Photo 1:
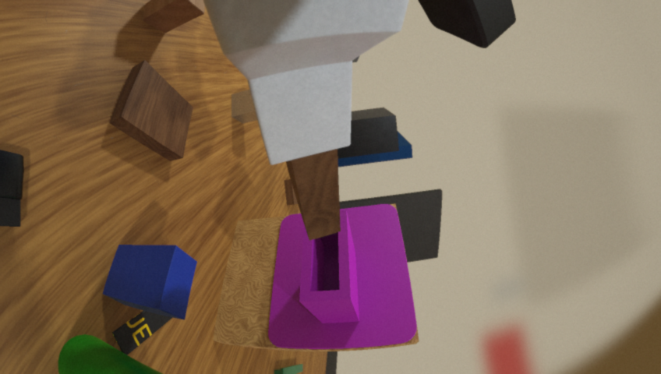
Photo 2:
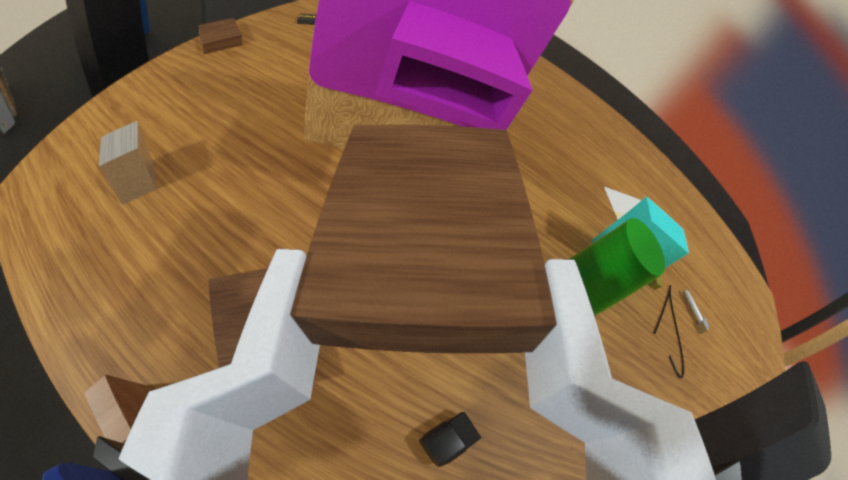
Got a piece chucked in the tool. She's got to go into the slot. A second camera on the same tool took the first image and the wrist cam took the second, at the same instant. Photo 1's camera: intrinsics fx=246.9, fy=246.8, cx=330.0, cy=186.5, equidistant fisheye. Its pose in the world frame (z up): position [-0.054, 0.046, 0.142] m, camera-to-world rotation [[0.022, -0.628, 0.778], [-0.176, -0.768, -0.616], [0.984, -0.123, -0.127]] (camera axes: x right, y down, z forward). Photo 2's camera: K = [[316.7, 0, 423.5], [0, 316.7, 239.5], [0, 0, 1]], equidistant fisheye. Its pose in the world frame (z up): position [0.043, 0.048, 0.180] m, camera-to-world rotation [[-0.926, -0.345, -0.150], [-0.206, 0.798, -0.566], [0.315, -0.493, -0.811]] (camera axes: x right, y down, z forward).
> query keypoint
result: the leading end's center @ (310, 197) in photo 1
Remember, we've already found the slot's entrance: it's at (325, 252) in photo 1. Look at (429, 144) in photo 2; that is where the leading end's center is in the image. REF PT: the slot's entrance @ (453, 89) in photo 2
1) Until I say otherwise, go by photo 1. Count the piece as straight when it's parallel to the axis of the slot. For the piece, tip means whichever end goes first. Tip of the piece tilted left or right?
Left
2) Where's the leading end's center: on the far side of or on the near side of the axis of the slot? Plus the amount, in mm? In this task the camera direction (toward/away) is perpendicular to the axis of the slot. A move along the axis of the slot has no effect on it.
7.4 mm to the far side
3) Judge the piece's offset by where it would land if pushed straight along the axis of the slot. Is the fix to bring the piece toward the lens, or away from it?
Toward the lens, 7.4 mm.
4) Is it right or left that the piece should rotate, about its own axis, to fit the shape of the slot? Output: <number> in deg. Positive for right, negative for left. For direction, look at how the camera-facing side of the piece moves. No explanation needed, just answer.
-18
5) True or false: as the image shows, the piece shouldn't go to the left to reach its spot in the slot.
False
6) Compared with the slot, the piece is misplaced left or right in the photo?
Right
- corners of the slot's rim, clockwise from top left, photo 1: (313, 220), (337, 217), (339, 289), (310, 291)
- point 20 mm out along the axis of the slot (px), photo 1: (317, 235)
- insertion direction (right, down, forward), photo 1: [0.18, 0.67, 0.72]
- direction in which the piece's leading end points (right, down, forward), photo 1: [0.05, 0.68, 0.73]
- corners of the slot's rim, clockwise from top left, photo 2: (402, 55), (514, 95), (496, 122), (391, 87)
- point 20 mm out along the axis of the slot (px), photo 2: (452, 115)
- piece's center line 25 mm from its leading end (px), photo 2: (427, 196)
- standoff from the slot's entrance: 42.4 mm
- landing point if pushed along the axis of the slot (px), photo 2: (435, 81)
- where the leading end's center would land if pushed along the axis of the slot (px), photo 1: (327, 240)
